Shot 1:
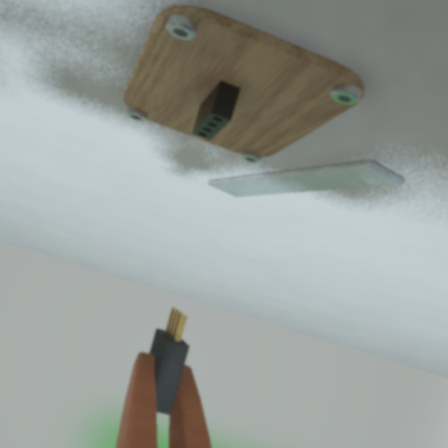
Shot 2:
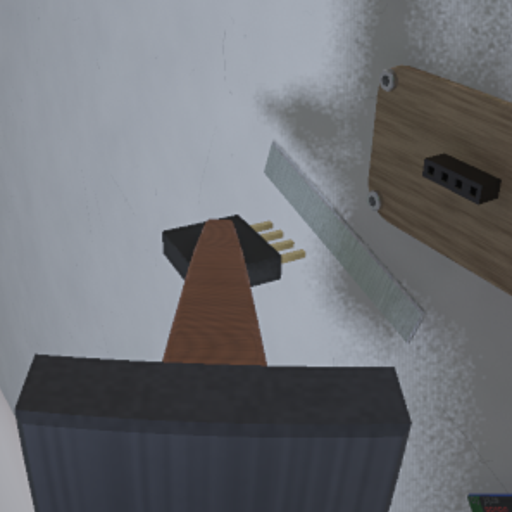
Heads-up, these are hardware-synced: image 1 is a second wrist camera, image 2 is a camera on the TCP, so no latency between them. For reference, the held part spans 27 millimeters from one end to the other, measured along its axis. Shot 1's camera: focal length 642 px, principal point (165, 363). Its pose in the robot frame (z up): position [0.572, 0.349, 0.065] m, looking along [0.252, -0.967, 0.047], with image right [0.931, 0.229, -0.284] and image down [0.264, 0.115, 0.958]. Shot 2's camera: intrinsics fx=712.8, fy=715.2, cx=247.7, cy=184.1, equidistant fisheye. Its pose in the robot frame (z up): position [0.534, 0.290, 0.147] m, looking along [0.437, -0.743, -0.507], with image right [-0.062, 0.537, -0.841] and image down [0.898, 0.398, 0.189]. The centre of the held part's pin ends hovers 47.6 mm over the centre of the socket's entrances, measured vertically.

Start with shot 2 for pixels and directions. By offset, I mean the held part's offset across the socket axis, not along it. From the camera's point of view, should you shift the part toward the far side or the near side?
The near side

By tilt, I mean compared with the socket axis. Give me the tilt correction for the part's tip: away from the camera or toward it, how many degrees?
Away from the camera, 6°
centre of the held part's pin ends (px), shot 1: (179, 311)
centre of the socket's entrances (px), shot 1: (210, 127)
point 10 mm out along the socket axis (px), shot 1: (199, 164)
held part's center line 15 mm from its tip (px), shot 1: (164, 362)
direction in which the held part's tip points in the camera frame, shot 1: [0.27, -0.95, -0.15]
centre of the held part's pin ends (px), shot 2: (287, 238)
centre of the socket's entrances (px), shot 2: (450, 180)
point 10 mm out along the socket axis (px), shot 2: (424, 188)
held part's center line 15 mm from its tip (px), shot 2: (228, 252)
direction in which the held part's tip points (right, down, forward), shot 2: [0.89, -0.18, 0.41]
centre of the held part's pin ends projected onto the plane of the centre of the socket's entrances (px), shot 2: (429, 197)
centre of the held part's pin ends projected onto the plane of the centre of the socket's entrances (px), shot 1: (229, 143)
